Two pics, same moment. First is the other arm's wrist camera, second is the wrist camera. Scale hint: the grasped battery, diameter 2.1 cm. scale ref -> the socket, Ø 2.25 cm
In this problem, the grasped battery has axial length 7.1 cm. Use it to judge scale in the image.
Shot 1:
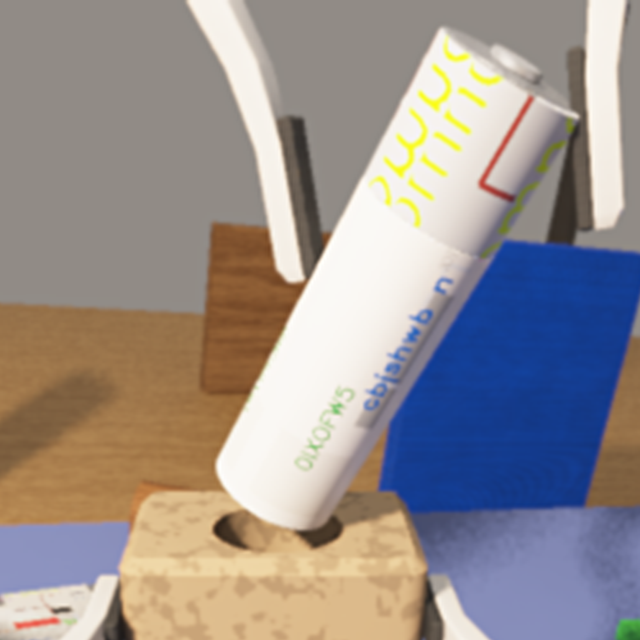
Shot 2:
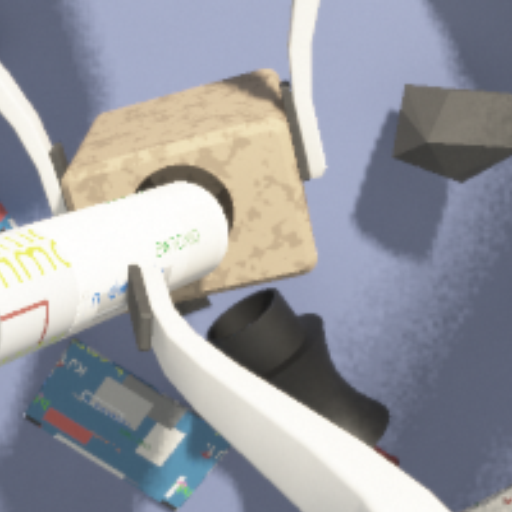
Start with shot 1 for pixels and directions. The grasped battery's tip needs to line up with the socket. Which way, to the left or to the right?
right
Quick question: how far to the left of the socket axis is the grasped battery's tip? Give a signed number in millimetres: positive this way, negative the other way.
0.7
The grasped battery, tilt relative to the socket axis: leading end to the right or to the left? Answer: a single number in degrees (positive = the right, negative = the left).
-26
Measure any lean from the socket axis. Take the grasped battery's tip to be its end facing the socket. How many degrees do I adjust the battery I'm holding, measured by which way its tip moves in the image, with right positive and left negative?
26°
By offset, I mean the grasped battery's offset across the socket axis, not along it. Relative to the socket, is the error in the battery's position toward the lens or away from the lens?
Away from the lens
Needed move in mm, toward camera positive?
1.7 mm
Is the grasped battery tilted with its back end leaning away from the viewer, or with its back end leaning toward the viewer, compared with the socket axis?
toward
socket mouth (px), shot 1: [278, 527]
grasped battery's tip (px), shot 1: [273, 489]
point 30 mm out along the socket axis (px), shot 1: [277, 348]
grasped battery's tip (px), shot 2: [184, 231]
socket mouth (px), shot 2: [181, 214]
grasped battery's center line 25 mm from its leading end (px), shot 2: [115, 256]
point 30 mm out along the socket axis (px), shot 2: [172, 266]
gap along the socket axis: 6.3 mm
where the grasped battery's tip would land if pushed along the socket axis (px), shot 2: [186, 221]
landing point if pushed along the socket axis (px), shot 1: [274, 524]
